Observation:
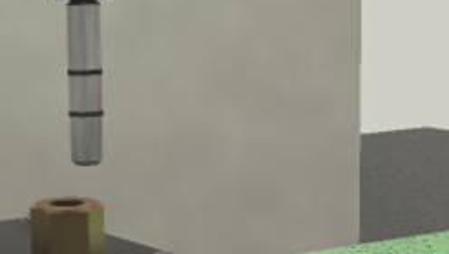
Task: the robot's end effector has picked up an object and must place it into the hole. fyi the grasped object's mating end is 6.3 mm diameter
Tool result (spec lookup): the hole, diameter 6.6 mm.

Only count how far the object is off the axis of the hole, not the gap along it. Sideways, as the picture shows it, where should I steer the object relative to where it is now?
Further left
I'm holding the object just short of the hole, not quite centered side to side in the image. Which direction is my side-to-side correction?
Leftward.
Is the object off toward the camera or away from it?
toward
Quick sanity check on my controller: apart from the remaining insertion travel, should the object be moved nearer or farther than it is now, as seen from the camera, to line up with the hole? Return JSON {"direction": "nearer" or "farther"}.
{"direction": "farther"}
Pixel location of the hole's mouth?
(66, 203)
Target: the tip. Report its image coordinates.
(87, 163)
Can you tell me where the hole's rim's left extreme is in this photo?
(49, 203)
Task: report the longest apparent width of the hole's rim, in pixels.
35
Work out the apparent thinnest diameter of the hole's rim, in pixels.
7
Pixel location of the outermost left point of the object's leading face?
(75, 164)
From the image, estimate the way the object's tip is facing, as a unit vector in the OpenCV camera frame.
[0.04, 0.99, 0.14]
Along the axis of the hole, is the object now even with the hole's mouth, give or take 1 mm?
no
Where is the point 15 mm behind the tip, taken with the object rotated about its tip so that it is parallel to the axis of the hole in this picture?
(85, 82)
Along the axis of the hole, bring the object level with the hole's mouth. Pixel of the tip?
(88, 206)
